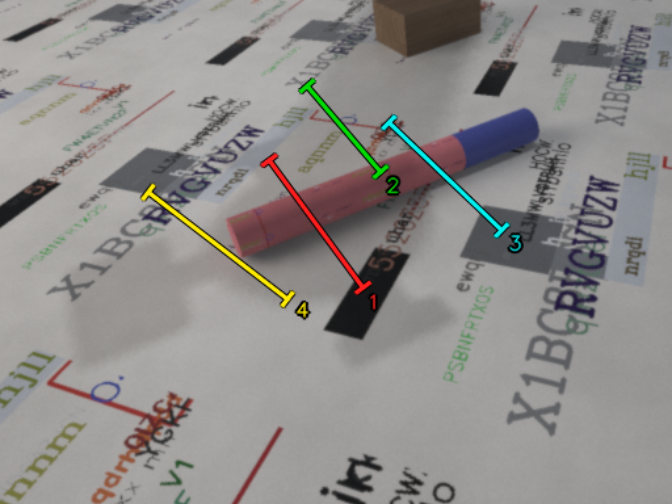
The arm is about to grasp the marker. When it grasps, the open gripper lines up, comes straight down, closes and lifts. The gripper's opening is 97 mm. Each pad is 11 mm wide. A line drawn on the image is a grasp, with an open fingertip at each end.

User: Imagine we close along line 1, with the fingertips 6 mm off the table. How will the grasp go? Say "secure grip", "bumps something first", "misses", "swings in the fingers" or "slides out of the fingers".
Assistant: secure grip
